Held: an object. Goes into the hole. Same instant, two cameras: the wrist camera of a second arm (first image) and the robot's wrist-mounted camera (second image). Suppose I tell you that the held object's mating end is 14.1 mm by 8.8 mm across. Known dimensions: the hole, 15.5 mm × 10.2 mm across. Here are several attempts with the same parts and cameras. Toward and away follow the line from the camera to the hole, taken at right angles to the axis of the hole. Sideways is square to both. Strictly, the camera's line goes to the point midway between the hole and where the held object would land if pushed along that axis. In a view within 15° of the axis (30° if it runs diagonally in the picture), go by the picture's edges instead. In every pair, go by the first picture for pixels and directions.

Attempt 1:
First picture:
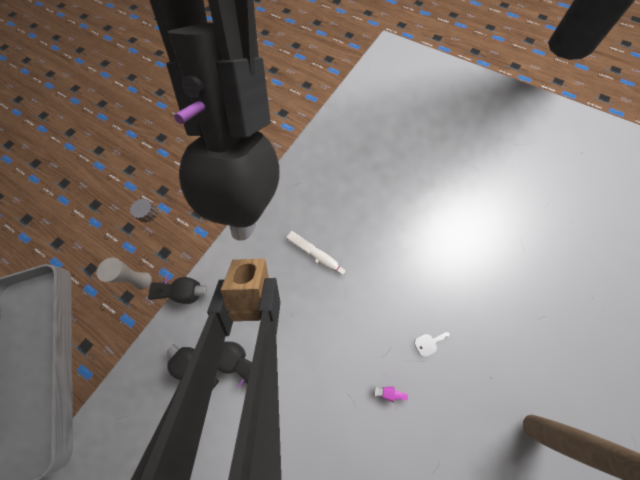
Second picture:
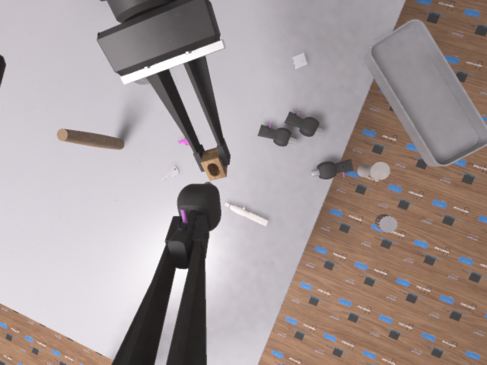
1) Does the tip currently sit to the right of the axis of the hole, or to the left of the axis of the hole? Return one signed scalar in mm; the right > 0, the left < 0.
4
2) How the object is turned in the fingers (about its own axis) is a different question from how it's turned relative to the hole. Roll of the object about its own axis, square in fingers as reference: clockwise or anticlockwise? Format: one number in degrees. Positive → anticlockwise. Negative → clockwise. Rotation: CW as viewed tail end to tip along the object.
-0.4
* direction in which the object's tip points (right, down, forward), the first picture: [-0.03, 0.73, 0.68]

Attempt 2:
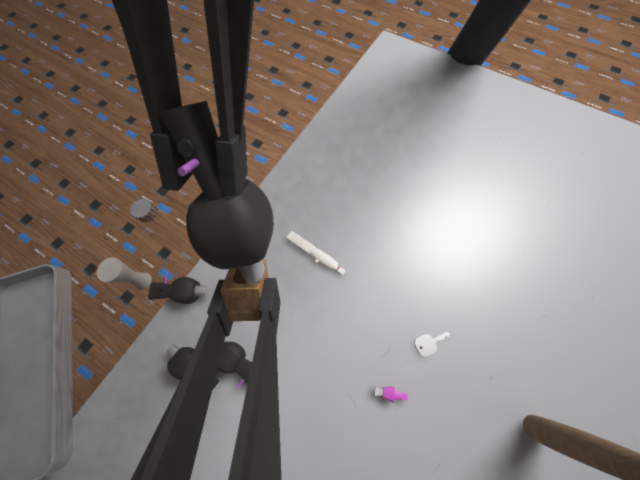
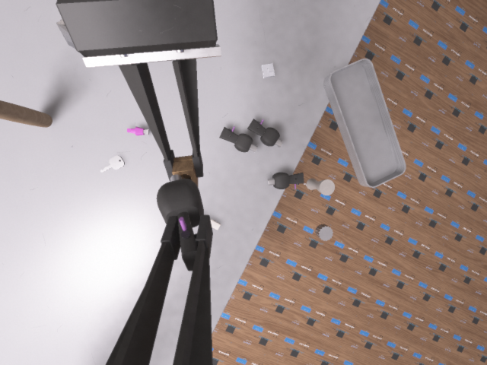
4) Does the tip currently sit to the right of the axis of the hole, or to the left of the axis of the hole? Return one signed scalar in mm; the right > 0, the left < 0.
5
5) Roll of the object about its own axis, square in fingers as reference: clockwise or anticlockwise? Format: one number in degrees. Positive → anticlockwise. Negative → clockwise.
-1.3
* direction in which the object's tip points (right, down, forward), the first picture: [0.22, 0.84, 0.49]

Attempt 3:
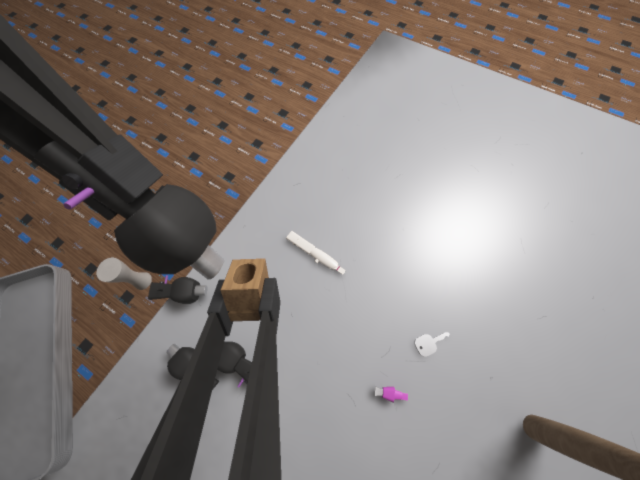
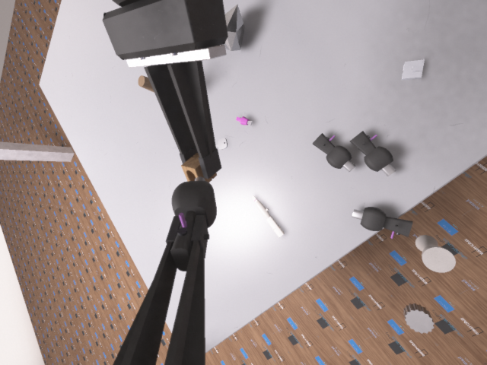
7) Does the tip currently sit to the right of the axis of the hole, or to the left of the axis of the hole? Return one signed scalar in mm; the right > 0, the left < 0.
-12
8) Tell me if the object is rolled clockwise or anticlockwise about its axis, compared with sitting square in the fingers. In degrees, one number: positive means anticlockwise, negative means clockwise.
0.6
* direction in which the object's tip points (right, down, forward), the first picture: [0.57, 0.67, 0.48]
